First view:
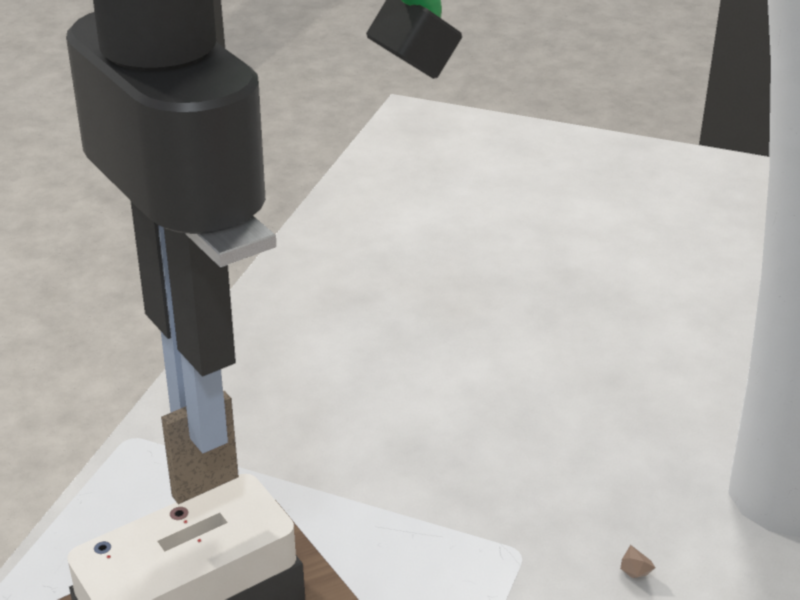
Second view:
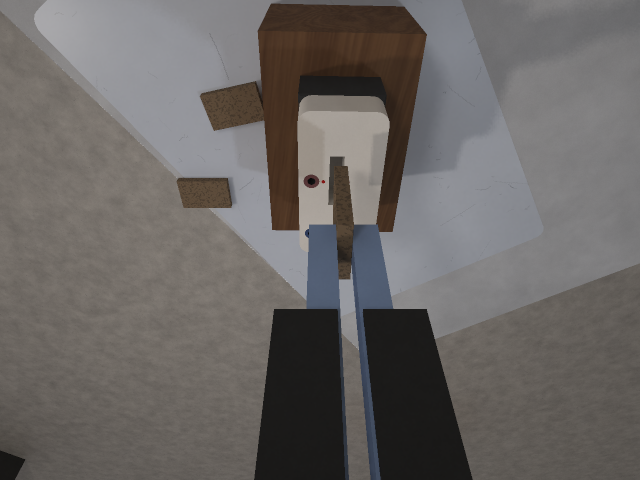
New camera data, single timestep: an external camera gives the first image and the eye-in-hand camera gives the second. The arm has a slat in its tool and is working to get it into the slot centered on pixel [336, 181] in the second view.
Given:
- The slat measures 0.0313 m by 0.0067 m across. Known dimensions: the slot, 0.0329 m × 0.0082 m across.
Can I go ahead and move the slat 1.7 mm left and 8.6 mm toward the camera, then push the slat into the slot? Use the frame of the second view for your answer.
No. That move goes the wrong way. Shift the slat 1.7 mm left and 8.6 mm away from the camera. Then push it straight in.
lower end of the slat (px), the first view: (205, 487)
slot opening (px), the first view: (192, 531)
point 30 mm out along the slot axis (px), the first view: (186, 485)
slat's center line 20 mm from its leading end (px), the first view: (201, 454)
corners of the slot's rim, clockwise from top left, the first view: (156, 540), (219, 512), (228, 522), (164, 551)
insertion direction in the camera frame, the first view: [0.00, 0.82, 0.58]
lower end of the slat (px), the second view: (339, 192)
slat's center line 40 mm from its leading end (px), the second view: (343, 241)
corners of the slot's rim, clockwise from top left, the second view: (330, 156), (344, 156), (341, 205), (328, 204)
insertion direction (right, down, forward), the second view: [0.00, -0.64, 0.77]
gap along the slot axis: 24.8 mm
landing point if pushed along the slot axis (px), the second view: (338, 168)
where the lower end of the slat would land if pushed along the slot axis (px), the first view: (210, 525)
